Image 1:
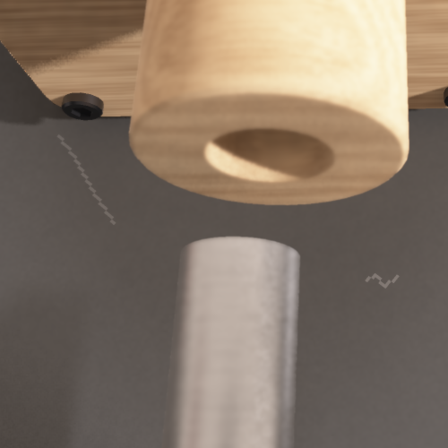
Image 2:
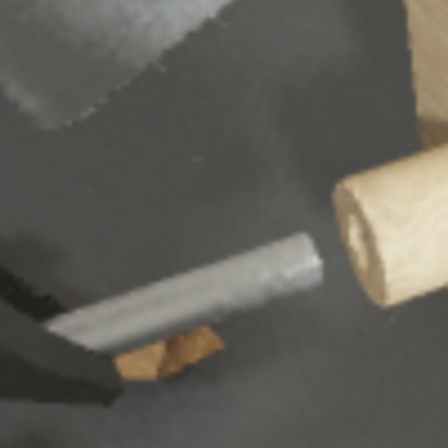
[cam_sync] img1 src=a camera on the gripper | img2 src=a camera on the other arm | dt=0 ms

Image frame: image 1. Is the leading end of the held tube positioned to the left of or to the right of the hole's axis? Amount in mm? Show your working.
Tip at [240, 256], hole at [270, 156]
Gap along the axis ≈ 8.2 mm
Pushed straight in, it lands at [246, 164]
Its miss has a component of 23.3 px to the left
Scale that way ≈ 11.9 px/mm
Offset = 23.3 / 11.9 = 2.0 mm
Final answer: left, 2.0 mm
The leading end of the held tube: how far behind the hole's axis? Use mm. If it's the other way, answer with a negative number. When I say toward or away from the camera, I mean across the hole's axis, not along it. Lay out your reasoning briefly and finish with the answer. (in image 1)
Image 1: tip at [240, 256], hole at [270, 156]
Image 2: tip at [312, 259], hole at [360, 244]
Let g be the gap along the axis, d the offset away from image 1's camera, and s the offset to the right in image 1
s ≈ -2.0 mm
In image 1 it looks 8.2 mm out along the axis: 0.91 g + 0.41 d + 0.01 s = 8.2
In image 2 it looks -0.4 mm across the axis (down is positive): 0.63 d + 0.78 s = -0.4
Solving: g = 8.2 mm, d = 1.8 mm
Final answer: 1.8
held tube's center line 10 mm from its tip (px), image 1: [232, 382]
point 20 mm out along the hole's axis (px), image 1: [257, 403]
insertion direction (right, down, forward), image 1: [0.00, -0.90, 0.43]
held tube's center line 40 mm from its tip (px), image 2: [86, 337]
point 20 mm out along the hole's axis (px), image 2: [251, 282]
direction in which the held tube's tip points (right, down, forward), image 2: [0.88, -0.34, 0.32]
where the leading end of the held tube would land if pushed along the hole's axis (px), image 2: [356, 244]
